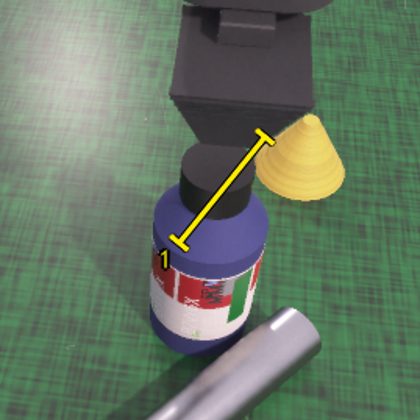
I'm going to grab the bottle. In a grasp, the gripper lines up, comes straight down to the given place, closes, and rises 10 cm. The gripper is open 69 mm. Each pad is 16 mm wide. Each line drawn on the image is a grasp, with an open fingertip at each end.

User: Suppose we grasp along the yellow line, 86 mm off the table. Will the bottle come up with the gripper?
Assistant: Yes
